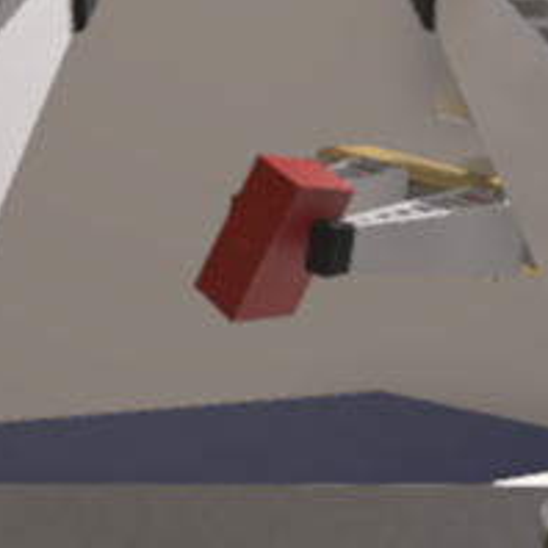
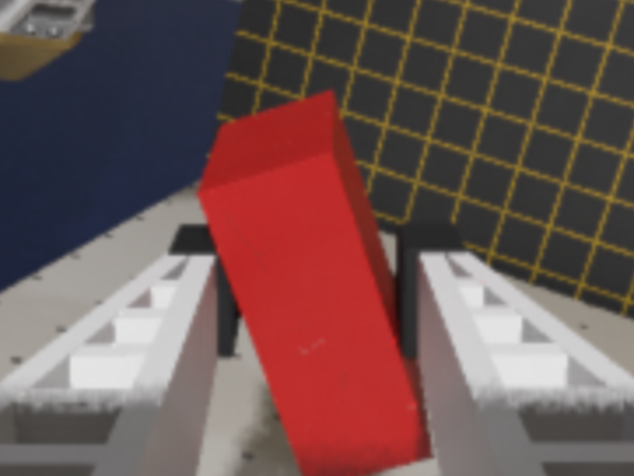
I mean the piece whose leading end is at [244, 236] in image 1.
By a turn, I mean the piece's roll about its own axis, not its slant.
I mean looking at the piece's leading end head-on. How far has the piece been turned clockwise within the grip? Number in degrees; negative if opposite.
18

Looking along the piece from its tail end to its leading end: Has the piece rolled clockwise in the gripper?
no

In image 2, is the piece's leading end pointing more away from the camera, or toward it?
away

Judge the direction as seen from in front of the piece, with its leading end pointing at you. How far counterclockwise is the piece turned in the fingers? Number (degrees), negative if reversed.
-18
